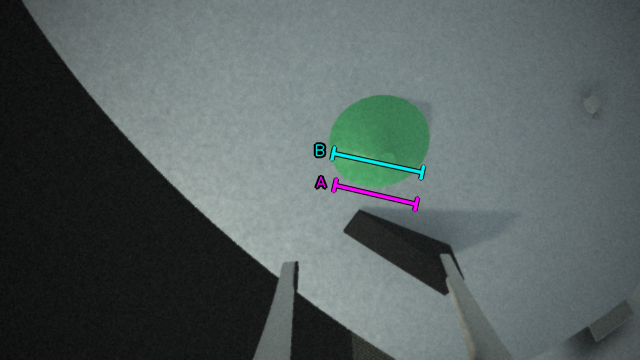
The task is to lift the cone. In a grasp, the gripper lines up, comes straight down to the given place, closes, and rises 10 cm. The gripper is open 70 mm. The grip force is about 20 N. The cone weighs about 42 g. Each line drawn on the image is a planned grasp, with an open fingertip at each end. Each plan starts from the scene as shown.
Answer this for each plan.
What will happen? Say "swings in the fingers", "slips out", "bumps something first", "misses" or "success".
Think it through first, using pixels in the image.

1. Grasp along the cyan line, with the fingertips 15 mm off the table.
Open fingertips: (333, 153) and (422, 172)
Way in: clear.
The fingers overlap it by 10 mm from their tips.
They meet a corner or a slope.
That's too steep for friction to hold.
Answer: slips out

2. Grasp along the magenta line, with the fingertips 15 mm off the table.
Open fingertips: (334, 185) and (416, 204)
Way in: clear.
Between the pads: nothing. They close 10 mm short of it.
Answer: misses
